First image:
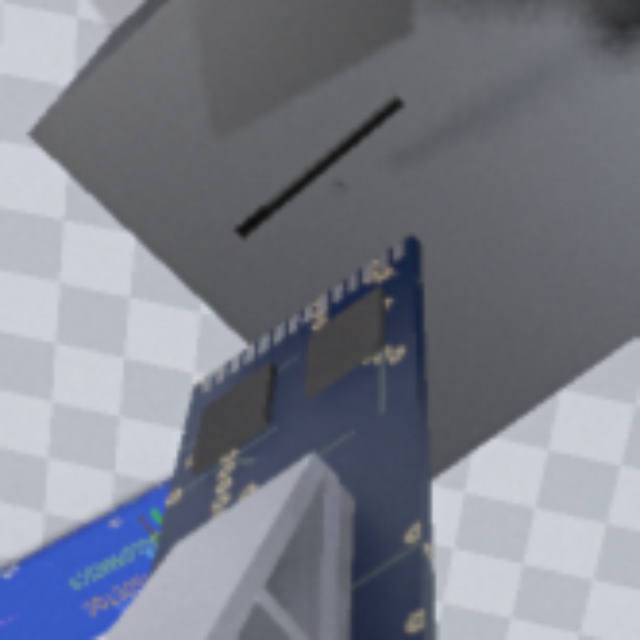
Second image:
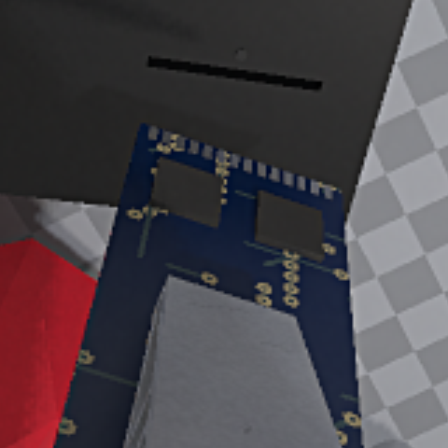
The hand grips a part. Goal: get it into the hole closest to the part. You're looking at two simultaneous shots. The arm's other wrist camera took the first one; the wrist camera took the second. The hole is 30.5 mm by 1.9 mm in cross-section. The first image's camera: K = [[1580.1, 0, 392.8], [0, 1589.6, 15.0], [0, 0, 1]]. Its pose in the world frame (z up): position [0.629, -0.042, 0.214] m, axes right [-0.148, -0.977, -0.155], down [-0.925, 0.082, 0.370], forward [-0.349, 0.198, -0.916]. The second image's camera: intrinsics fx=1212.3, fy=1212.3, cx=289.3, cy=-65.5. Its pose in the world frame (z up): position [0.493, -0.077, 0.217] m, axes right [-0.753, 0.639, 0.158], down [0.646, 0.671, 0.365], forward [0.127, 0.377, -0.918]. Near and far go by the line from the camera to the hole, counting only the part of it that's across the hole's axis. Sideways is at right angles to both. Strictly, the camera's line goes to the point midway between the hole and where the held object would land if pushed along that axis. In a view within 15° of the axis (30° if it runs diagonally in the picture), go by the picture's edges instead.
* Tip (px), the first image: (306, 314)
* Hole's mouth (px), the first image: (317, 168)
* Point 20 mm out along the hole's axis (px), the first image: (283, 247)
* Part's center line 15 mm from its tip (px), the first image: (298, 385)
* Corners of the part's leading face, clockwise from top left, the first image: (193, 383), (412, 232), (421, 243), (202, 394)
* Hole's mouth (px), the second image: (236, 74)
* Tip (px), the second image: (240, 160)
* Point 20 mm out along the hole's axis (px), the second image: (251, 135)
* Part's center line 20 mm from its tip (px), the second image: (234, 234)
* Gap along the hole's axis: 34 mm
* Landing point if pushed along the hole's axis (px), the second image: (215, 51)
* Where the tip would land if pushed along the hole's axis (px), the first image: (360, 169)

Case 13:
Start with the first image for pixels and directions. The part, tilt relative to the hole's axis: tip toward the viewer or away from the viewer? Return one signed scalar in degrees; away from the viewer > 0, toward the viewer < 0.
+8

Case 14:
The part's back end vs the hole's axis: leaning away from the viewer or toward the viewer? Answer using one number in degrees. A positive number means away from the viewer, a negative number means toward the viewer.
-8

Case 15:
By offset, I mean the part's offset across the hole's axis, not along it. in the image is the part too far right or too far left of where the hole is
too far right

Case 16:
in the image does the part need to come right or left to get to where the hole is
left

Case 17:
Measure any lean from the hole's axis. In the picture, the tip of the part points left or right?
left

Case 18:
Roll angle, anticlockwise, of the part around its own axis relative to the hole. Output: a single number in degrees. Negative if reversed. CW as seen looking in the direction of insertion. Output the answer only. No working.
-7

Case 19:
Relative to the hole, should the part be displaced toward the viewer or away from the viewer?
Away from the viewer

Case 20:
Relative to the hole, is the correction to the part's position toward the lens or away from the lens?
Away from the lens

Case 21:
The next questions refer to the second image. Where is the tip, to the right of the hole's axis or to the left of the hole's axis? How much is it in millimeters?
2 mm left

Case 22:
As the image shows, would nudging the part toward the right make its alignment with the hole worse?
No
